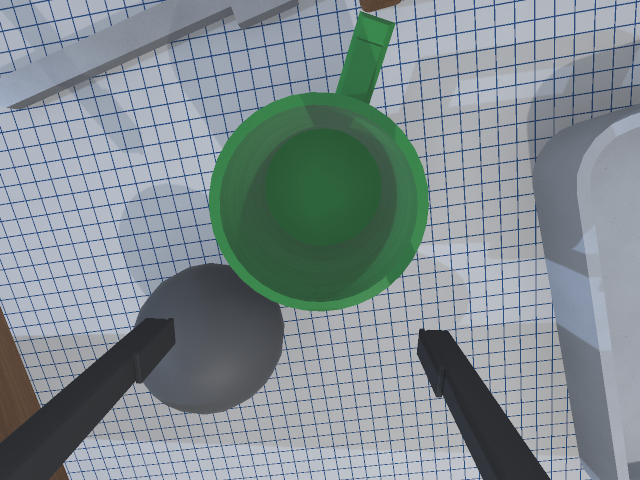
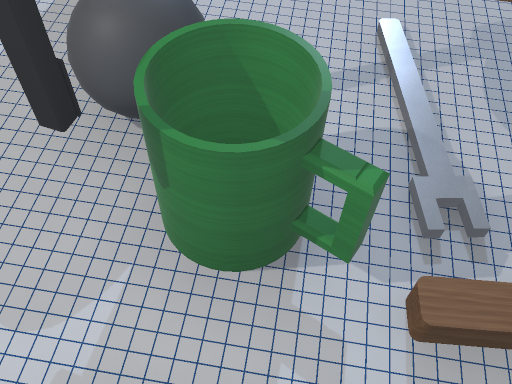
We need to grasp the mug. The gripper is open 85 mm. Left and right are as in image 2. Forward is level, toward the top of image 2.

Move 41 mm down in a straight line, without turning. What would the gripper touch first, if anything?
The ball
